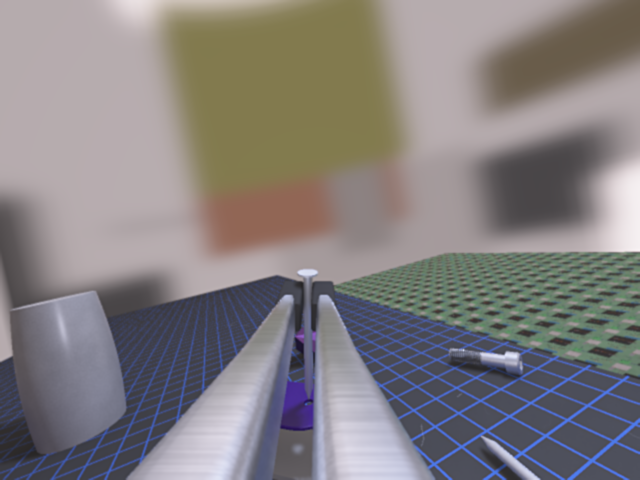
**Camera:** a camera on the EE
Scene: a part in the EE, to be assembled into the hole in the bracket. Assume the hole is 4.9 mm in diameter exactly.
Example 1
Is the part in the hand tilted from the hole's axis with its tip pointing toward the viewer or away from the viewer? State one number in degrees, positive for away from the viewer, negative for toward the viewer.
9

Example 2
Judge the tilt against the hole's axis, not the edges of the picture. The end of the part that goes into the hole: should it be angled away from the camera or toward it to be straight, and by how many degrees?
Toward the camera, 9°

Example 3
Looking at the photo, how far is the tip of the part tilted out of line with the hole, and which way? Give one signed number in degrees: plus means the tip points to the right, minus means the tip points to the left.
-6°

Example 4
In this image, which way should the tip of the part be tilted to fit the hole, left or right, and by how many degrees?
Right, 6 degrees
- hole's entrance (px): (308, 402)
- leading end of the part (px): (308, 398)
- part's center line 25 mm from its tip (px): (308, 354)
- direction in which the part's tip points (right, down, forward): [0.00, 0.98, 0.21]
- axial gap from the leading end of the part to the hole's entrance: 2 mm
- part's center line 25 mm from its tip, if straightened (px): (302, 350)
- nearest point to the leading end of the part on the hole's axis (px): (308, 399)
